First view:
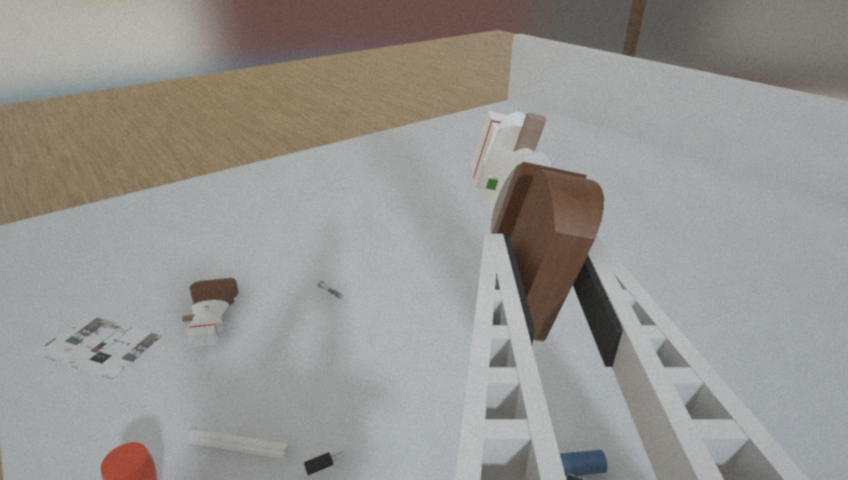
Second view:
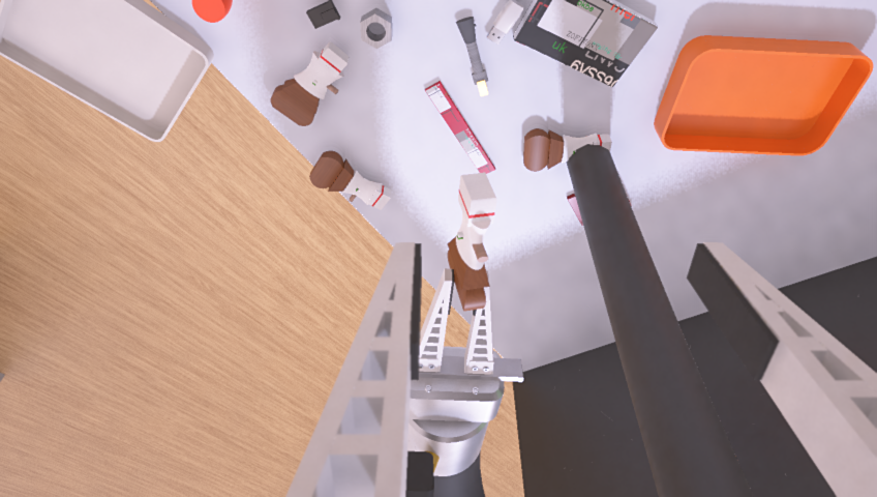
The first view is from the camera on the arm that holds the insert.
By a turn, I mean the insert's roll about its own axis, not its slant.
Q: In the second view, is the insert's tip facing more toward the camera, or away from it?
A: toward
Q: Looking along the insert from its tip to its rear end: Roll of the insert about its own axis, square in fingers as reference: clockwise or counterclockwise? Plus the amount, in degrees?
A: 13 degrees counterclockwise
